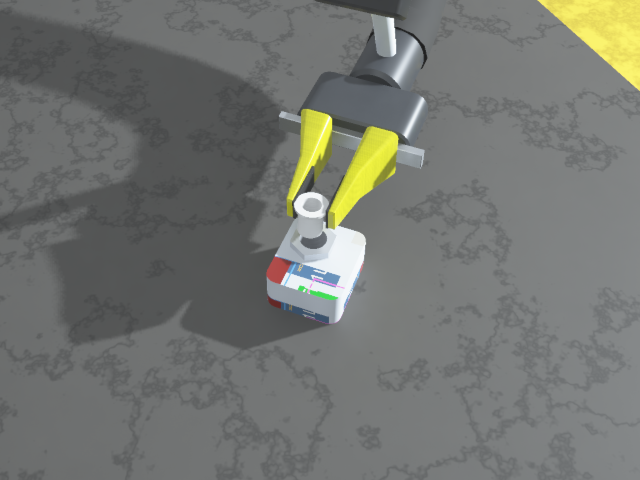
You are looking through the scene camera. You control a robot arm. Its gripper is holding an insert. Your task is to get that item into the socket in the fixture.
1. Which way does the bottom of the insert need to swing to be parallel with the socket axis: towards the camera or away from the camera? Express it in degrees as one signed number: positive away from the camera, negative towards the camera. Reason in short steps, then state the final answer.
If it were straight, the insert would be seen about 41° from end-on
It's seen about 43° from end-on
Its rear end leans 43 - 41 = 2° away from the camera, so its bottom points towards the camera
Final answer: 2
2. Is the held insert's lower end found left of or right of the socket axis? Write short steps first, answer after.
Bottom at [310, 229], socket at [313, 238]
Gap along the axis ≈ 12.7 mm
Pushed straight in, it lands at [309, 241]
Its miss has a component of 3.5 px left
Scale that way ≈ 1.51 px/mm
Offset = 3.5 / 1.51 = 2.3 mm
Final answer: Left
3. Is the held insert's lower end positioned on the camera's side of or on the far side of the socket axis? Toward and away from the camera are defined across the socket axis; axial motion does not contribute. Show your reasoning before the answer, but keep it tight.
Bottom at [310, 229], socket at [313, 238]
Gap along the axis ≈ 12.7 mm
Pushed straight in, it lands at [309, 241]
Its miss has a component of 3.2 px towards the camera
Scale that way ≈ 1.16 px/mm
Offset = 3.2 / 1.16 = 2.8 mm
Final answer: Camera's side
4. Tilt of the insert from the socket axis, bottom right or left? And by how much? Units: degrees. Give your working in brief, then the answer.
Bottom at [310, 229]
20 mm back along its center line: [311, 207]
If it were straight, that would be at [310, 208]
The difference has a component of 1.1 px right
At about 1.59 px/mm, that's 1.1 / 1.59 = 0.7 mm
Its rear end leans asin(0.7 / 20) = 2° that way, so its bottom points left
Final answer: Left, 2°
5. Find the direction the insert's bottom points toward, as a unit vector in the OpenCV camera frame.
[-0.06, 0.67, 0.74]
